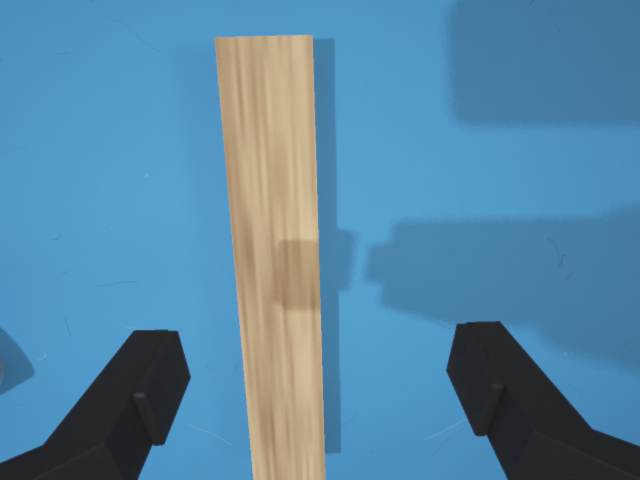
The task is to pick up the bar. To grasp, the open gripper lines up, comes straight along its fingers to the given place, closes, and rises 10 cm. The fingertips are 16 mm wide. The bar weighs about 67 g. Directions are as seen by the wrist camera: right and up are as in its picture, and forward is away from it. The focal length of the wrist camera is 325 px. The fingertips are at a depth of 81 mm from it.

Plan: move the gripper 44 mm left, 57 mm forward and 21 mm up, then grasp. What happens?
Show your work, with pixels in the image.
Open fingertips: [136, 256] and [292, 252]
Their height above the table: 11 mm
Way in: a finger hits the bar at [298, 278].
Answer: A finger hits the bar on the way in.

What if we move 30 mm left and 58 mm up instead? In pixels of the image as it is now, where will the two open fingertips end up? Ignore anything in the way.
[63, 121] and [329, 117]

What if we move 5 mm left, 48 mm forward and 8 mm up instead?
[222, 290] and [389, 286]
